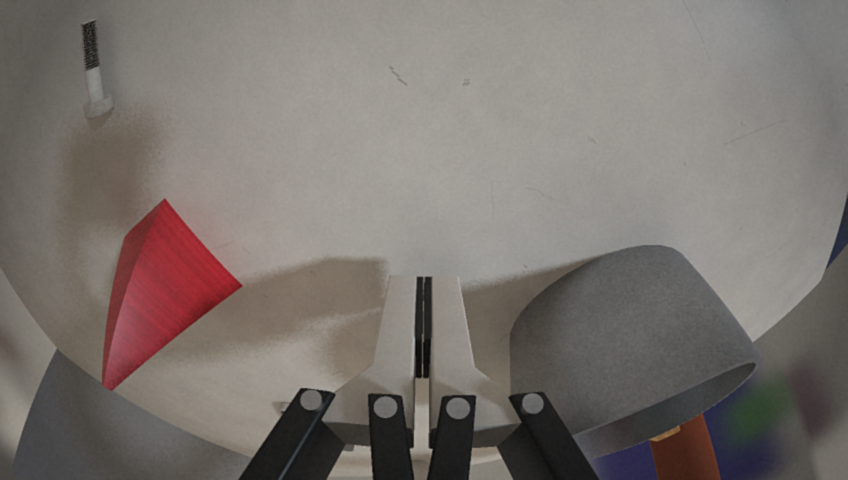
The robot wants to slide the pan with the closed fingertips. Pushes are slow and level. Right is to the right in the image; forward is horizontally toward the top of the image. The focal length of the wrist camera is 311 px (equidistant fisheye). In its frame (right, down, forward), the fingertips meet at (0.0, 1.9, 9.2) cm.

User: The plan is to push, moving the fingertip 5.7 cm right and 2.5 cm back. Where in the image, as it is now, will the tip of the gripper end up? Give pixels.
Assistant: (570, 338)

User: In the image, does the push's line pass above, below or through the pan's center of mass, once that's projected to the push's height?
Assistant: Through it

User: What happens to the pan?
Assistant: It slides along with almost no turn.
